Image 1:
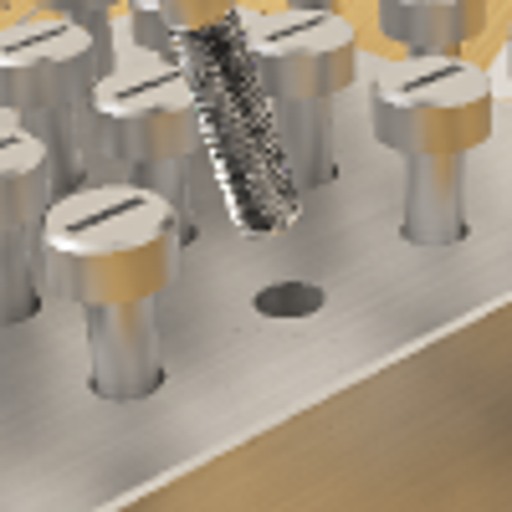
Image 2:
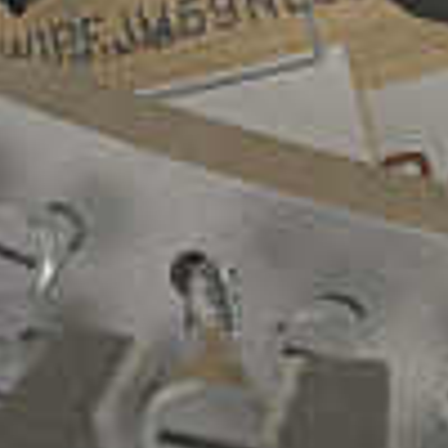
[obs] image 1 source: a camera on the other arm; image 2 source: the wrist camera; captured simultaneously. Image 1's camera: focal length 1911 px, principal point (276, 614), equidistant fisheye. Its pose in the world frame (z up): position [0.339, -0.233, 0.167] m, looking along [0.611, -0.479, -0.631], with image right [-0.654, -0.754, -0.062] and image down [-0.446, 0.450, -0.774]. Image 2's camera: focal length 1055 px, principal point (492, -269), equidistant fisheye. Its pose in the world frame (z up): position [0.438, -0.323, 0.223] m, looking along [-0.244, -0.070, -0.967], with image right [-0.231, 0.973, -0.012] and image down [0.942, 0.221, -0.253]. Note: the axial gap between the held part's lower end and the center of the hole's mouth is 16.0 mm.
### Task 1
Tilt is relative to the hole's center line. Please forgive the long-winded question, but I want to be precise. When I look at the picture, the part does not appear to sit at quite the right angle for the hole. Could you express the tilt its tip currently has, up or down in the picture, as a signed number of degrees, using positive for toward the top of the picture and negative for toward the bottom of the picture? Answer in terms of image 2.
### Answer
+4°
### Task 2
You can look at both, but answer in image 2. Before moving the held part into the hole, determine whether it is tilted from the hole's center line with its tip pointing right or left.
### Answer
left
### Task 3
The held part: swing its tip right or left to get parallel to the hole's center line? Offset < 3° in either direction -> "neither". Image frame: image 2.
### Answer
right
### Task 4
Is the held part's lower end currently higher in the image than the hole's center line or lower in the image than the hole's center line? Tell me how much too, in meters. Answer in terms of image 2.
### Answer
0.004 m higher
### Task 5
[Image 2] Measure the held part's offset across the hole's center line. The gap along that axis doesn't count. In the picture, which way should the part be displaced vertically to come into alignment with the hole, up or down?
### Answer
Down
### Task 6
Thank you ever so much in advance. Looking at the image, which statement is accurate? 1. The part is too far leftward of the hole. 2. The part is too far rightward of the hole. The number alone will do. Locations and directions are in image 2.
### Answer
2
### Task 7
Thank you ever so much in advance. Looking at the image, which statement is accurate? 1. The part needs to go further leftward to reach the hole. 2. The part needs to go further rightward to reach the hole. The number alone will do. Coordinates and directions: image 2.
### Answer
1
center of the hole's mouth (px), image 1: (289, 300)
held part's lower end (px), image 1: (268, 218)
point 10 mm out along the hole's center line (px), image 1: (284, 228)
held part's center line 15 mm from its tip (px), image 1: (233, 113)
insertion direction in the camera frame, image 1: [0.06, 0.77, 0.63]
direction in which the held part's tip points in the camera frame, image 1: [0.25, 0.64, 0.73]
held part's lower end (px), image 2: (215, 281)
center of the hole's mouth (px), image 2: (195, 275)
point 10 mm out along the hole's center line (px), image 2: (177, 290)
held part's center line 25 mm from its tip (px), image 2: (211, 341)
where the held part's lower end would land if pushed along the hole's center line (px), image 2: (240, 258)
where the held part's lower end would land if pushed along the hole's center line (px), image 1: (277, 336)
